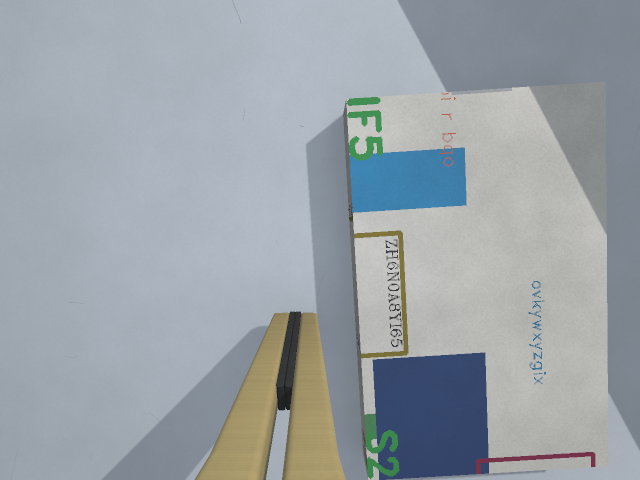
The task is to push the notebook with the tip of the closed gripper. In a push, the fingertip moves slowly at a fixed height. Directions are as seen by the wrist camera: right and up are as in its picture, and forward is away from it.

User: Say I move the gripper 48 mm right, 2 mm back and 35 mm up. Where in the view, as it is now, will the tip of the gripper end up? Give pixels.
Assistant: (413, 234)

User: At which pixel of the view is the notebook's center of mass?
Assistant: (472, 285)

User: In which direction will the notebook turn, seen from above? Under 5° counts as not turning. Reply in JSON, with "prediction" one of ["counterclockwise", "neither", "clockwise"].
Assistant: {"prediction": "clockwise"}
